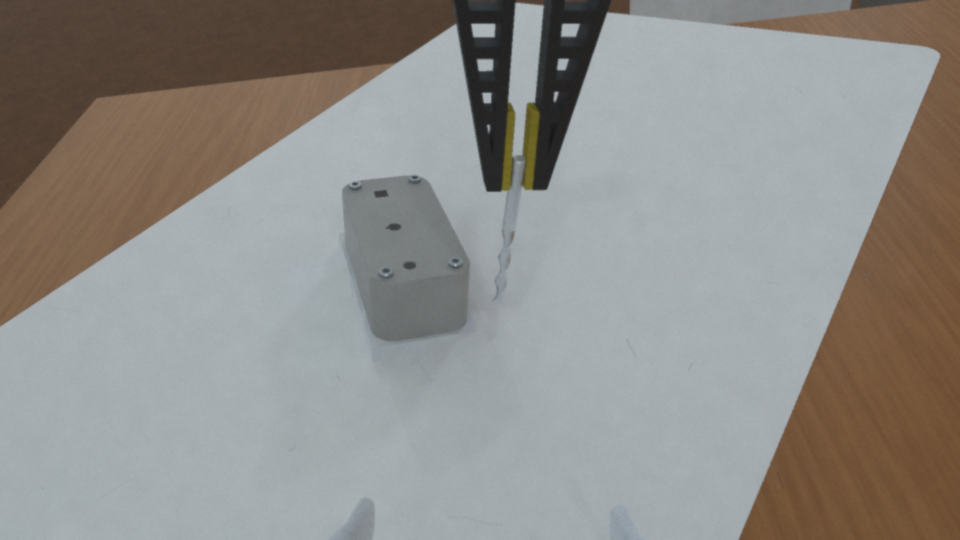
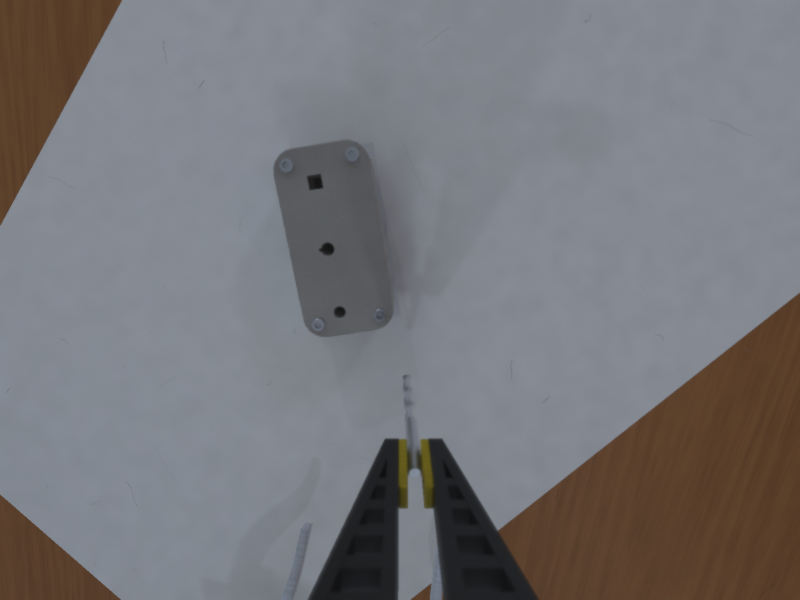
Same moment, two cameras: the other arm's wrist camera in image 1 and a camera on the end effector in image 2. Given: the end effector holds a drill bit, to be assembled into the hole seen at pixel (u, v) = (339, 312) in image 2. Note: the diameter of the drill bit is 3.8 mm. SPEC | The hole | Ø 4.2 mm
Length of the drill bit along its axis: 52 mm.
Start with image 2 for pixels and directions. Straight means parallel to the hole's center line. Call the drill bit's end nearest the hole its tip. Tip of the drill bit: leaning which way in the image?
Left

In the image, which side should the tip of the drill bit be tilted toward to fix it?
Right

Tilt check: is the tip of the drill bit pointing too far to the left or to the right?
left

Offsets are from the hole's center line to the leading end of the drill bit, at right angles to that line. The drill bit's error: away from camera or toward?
Away from the camera.

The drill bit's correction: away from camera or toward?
Toward the camera.

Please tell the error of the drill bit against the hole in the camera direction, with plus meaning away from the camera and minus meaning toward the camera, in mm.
+18.8 mm

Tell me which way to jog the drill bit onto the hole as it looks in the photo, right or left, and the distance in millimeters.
Left, 29.2 millimeters

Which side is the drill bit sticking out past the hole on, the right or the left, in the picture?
right

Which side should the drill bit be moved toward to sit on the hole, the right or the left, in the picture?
left

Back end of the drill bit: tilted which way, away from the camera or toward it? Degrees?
Away from the camera, 7°

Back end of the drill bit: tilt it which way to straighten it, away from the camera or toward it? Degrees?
Toward the camera, 7°

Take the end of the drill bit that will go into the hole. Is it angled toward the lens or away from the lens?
Toward the lens
